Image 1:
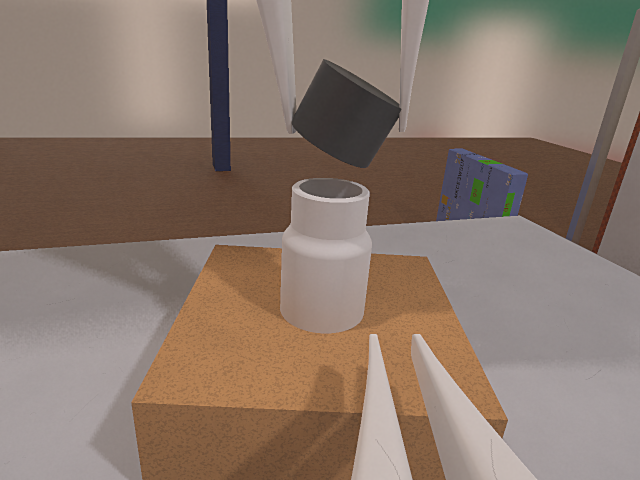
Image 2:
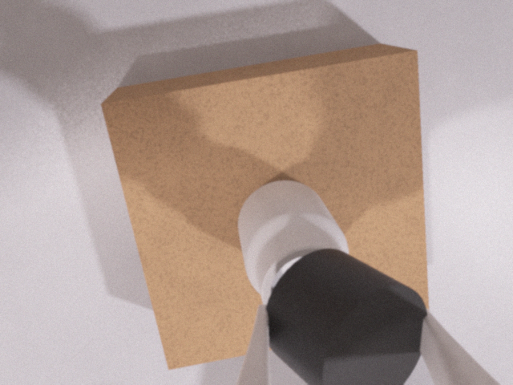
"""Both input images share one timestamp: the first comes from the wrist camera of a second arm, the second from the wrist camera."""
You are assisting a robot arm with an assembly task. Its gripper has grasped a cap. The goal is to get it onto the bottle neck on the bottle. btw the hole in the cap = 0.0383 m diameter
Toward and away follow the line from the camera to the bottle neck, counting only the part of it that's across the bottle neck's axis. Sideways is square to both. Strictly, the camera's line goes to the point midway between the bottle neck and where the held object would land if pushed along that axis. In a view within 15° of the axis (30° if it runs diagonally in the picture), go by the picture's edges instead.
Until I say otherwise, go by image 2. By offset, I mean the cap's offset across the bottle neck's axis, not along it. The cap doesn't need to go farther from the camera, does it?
Yes, it does.
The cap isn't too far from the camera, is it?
No, it isn't.
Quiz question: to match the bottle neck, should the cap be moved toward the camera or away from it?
Away from it
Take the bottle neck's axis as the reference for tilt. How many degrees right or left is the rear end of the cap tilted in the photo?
24.2° right.
